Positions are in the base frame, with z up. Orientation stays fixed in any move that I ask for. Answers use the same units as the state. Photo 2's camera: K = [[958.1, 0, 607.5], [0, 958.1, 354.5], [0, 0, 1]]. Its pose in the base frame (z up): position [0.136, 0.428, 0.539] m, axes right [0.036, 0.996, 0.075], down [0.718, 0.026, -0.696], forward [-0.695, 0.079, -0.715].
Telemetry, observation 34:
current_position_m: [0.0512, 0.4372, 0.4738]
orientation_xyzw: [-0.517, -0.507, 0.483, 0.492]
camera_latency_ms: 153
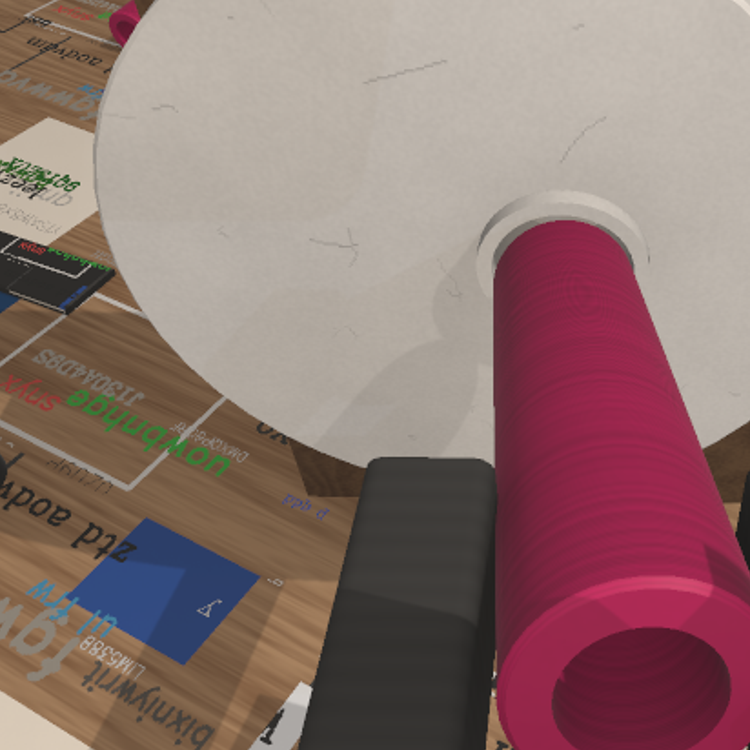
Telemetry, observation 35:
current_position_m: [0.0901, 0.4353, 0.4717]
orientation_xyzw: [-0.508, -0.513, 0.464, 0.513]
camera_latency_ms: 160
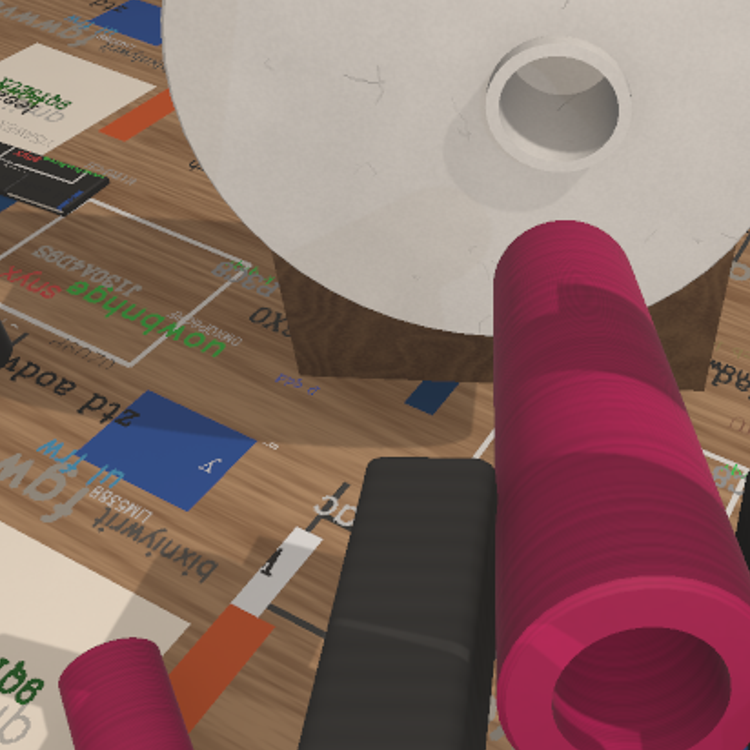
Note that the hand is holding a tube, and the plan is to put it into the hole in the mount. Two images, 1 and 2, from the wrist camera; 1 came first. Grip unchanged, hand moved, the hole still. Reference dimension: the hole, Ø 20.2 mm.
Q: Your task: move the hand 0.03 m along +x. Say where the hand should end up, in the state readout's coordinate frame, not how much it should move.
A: [0.1201, 0.4353, 0.4717]
